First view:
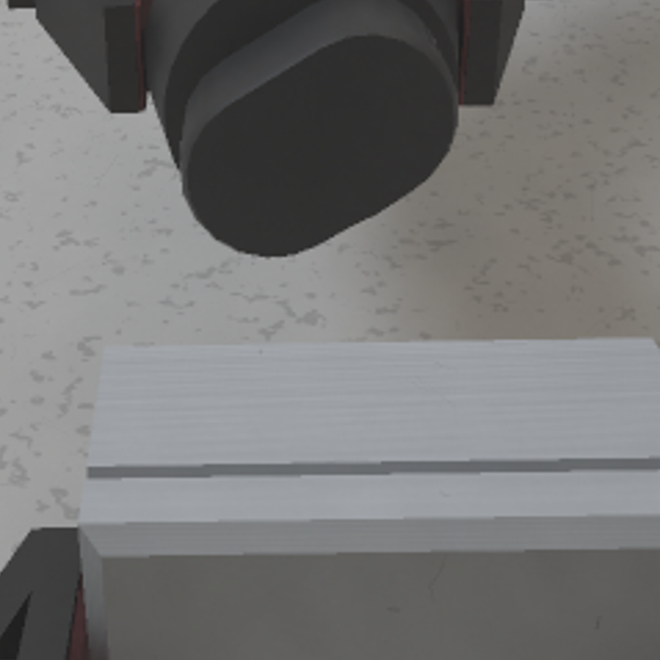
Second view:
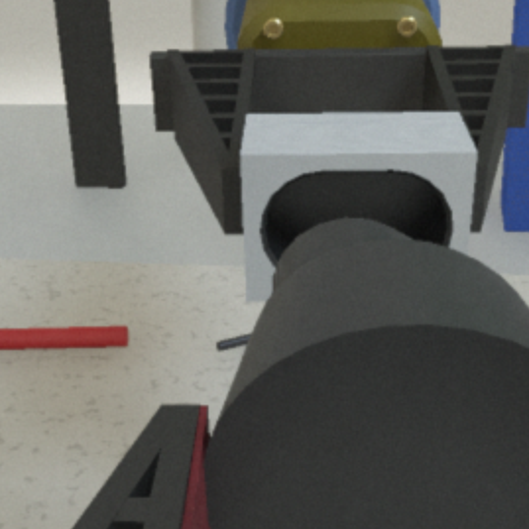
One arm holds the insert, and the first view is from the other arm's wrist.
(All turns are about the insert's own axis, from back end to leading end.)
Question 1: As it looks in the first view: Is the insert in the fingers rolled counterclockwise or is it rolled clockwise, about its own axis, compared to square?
Counterclockwise
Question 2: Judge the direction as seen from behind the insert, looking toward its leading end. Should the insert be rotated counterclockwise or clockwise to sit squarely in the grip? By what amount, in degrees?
31.3° counterclockwise
